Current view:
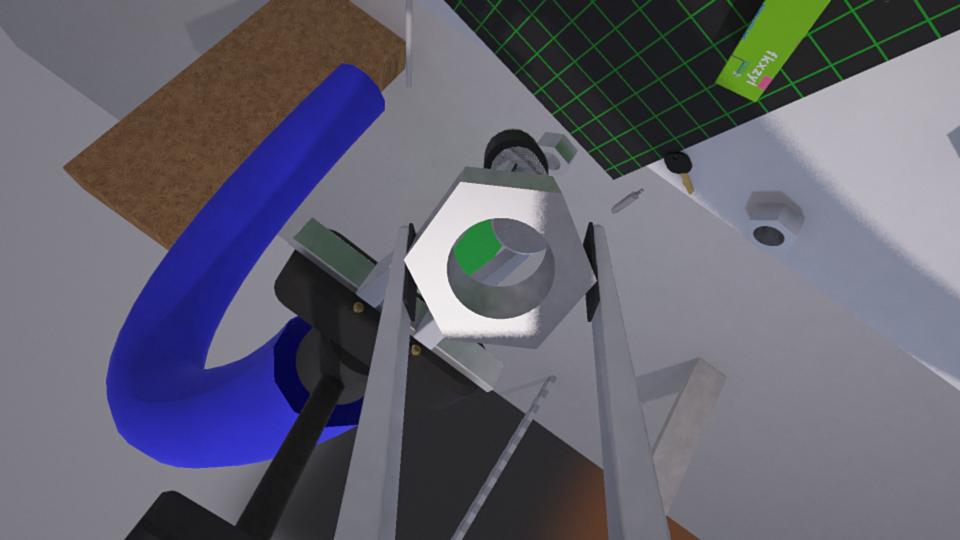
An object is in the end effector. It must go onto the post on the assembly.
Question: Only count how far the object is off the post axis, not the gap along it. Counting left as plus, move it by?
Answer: -9 mm
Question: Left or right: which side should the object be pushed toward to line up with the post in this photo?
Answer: right
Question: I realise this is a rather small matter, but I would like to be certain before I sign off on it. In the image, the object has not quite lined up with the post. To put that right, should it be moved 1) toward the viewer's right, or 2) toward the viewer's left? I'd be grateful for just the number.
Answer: 1
